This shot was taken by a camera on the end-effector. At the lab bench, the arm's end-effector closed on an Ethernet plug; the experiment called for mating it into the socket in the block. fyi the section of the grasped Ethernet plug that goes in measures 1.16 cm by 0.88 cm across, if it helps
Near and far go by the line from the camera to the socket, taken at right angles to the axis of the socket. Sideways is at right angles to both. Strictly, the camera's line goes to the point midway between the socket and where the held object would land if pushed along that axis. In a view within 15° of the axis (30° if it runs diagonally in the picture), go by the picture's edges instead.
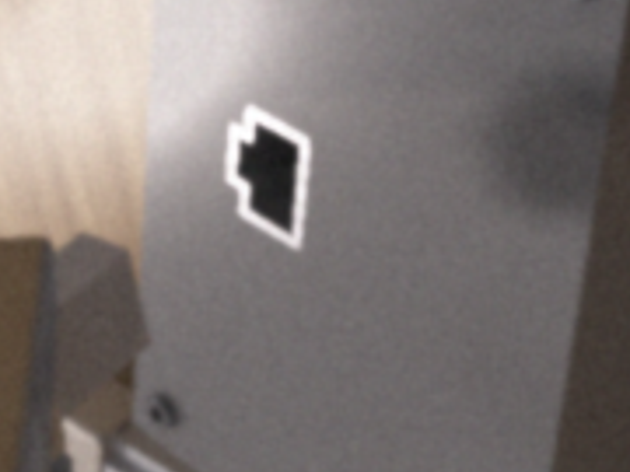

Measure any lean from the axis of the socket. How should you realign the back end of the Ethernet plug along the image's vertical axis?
Tilt it up
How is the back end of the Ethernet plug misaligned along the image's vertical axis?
Tilted down
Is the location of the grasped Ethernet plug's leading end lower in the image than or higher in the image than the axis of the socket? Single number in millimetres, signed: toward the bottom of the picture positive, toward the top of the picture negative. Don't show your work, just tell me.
2.7
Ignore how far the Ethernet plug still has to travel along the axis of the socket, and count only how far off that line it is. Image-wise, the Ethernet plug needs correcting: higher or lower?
Higher
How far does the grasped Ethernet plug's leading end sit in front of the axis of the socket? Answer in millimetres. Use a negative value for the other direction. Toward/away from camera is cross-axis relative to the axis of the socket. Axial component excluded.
0.2
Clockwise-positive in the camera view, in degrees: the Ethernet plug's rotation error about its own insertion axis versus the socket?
-9°
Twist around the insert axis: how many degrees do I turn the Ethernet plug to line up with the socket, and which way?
9°, clockwise
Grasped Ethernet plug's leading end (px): (118, 286)
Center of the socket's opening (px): (273, 177)
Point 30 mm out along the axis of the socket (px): (69, 280)
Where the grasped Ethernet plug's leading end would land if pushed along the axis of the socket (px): (286, 199)
